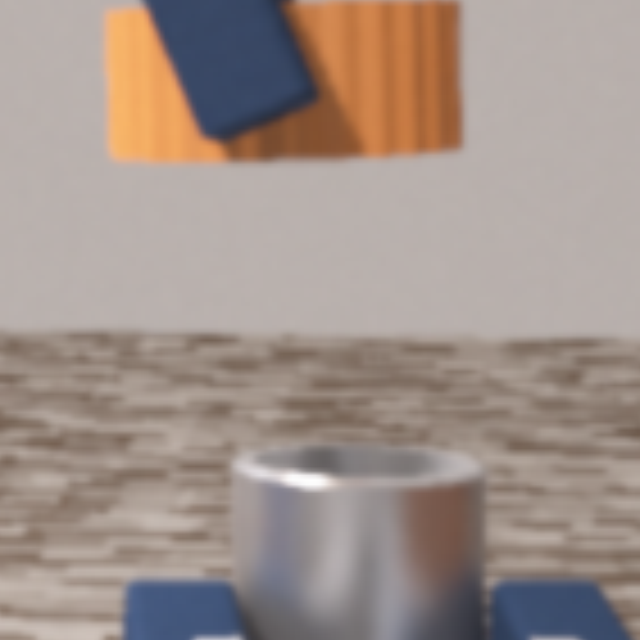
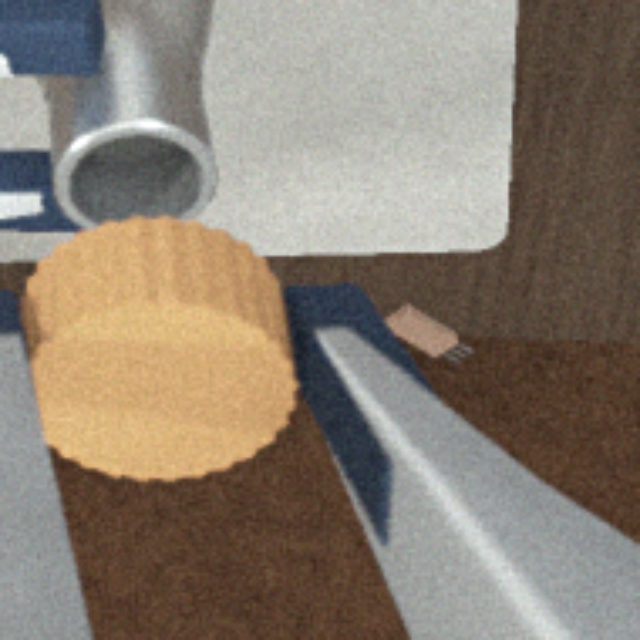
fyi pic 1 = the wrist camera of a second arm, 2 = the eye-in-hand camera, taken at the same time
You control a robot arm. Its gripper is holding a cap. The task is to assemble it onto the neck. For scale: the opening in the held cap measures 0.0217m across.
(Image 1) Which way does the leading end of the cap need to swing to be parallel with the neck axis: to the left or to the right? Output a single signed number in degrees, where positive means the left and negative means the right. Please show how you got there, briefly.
Leading end at (284, 151)
10 mm back along its center line: (281, 25)
If it were straight, that would be at (285, 25)
The difference has a component of 3.9 px to the left
At about 12.85 px/mm, that's 3.9 / 12.85 = 0.3 mm
Its back end leans asin(0.3 / 10) = 2° that way, so its leading end points to the right
Answer: +2
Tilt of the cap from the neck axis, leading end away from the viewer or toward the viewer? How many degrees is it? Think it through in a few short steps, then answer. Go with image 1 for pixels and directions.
If it were straight, the cap would be seen about 89° from end-on
It's seen about 87° from end-on
Its back end leans 89 - 87 = 2° toward the viewer, so its leading end points away from the viewer
Answer: 2° away
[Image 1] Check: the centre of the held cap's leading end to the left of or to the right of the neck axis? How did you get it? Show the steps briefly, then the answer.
Leading end at (284, 151), neck at (358, 461)
Gap along the axis ≈ 24.6 mm
Pushed straight on, it lands at (283, 460)
Its miss has a component of 75.1 px to the left
Scale that way ≈ 12.82 px/mm
Offset = 75.1 / 12.82 = 5.9 mm
Answer: Left
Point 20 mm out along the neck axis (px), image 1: (359, 209)
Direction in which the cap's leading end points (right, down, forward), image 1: [0.03, 1.00, 0.06]
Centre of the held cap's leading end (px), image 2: (150, 309)
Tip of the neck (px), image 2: (135, 184)
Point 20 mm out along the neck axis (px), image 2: (152, 312)
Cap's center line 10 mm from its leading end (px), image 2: (156, 383)
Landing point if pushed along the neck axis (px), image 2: (129, 149)
